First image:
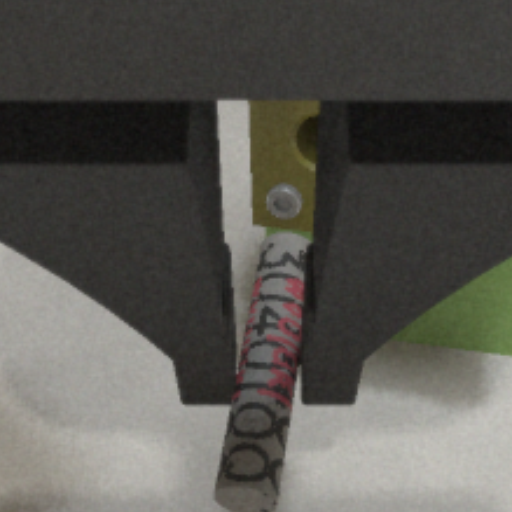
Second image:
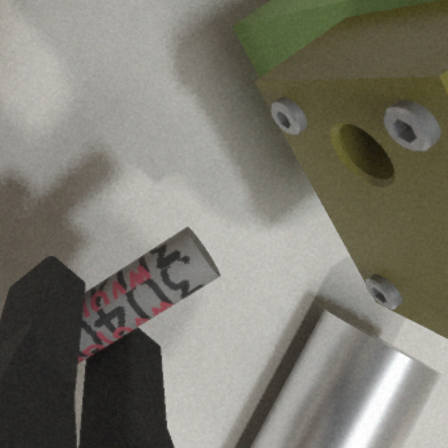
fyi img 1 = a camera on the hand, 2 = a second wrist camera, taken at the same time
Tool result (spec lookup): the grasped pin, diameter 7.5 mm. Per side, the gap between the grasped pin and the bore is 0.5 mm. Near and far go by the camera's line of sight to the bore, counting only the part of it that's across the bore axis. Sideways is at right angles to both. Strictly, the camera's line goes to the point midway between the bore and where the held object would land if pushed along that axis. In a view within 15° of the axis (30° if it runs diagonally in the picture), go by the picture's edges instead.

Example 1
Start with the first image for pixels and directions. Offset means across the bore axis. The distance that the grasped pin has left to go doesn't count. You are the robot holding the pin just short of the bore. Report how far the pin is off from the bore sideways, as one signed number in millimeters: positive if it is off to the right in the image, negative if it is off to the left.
+1.5 mm

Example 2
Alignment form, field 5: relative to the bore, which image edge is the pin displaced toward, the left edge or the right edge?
Right edge

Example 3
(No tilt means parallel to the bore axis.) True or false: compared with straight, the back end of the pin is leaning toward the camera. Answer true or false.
false

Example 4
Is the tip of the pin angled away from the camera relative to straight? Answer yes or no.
no

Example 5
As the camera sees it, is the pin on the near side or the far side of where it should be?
the far side

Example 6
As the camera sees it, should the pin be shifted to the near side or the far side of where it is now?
the near side

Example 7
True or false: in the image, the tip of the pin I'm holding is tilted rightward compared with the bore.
False

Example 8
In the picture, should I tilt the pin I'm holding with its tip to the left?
No
